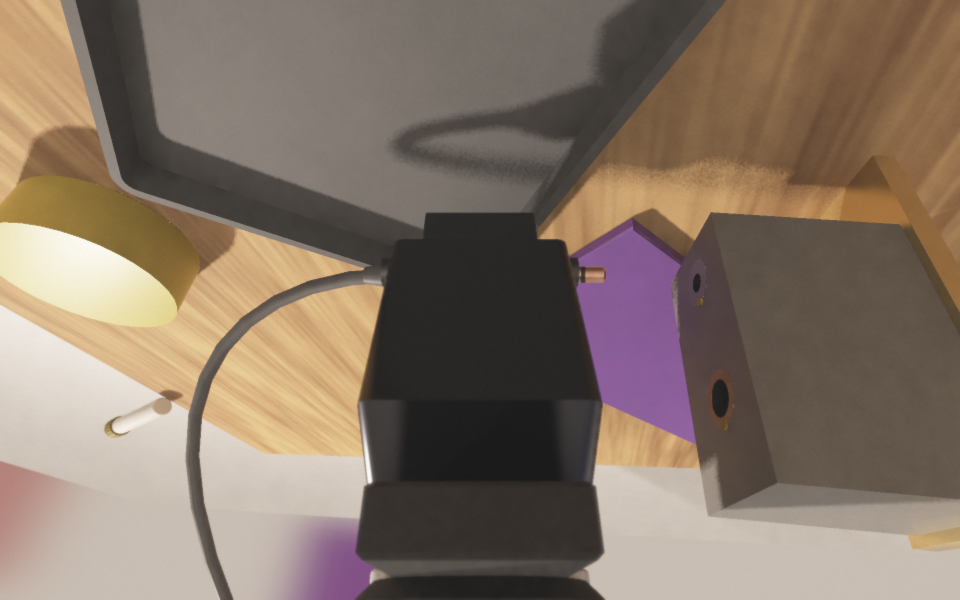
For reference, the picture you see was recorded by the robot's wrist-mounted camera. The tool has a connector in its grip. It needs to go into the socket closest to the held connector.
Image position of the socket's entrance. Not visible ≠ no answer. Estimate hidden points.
(696, 283)
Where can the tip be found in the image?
(605, 274)
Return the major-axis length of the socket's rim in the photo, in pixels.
20
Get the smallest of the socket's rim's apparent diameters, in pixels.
8
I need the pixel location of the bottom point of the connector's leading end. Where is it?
(605, 280)
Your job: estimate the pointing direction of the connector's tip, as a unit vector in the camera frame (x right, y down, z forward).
[0.98, 0.01, -0.18]
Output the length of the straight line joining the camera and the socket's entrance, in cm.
11.3 cm
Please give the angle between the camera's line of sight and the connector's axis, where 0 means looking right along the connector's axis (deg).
86
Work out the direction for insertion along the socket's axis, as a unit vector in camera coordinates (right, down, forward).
[1.00, 0.07, -0.05]
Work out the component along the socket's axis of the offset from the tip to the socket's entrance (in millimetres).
19.8
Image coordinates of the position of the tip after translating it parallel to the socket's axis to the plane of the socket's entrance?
(701, 281)
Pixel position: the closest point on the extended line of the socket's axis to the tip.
(603, 276)
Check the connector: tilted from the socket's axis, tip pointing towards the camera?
yes
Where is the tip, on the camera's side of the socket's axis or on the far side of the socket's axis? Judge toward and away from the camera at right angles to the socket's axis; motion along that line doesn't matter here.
camera's side
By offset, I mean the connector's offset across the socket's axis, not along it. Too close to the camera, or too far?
Too close.
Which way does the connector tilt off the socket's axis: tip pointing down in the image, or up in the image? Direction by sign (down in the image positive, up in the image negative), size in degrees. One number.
-4
